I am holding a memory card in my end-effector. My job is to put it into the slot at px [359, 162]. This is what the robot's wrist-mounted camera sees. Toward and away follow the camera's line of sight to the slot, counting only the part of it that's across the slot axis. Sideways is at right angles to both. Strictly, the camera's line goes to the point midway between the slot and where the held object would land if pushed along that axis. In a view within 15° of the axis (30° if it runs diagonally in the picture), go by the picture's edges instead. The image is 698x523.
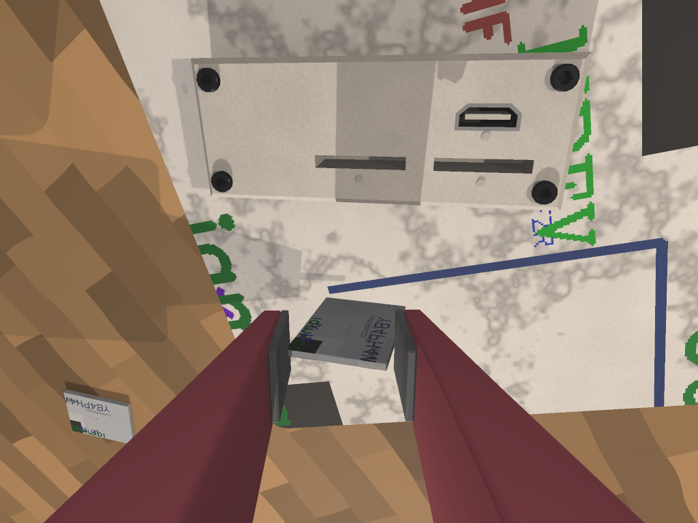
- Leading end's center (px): x=365, y=304
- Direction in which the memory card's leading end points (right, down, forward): [0.25, -0.31, 0.92]
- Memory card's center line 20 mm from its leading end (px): x=348, y=335
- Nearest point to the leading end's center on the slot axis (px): x=354, y=169
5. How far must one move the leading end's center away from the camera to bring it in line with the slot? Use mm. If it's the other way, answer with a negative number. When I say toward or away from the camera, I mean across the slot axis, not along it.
-36.5
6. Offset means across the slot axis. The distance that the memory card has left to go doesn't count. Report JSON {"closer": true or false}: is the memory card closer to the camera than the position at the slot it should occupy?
{"closer": false}
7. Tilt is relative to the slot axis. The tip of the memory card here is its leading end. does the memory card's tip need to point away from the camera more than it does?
no
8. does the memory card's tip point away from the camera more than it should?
yes
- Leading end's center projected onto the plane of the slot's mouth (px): x=369, y=291
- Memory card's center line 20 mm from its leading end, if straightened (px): x=353, y=343
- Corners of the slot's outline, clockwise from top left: x=314, y=155, x=406, y=157, x=405, y=170, x=315, y=167
